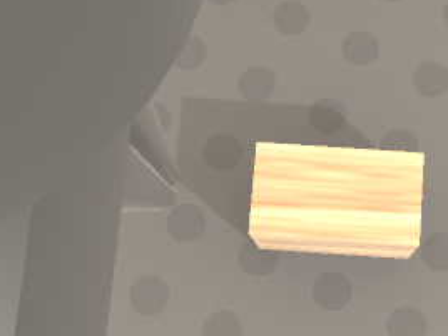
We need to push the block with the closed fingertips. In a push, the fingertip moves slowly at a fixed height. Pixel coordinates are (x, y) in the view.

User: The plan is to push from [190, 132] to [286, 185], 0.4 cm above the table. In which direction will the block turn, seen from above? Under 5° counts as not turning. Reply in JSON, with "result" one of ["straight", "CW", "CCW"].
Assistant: {"result": "straight"}

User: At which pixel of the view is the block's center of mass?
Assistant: [336, 203]
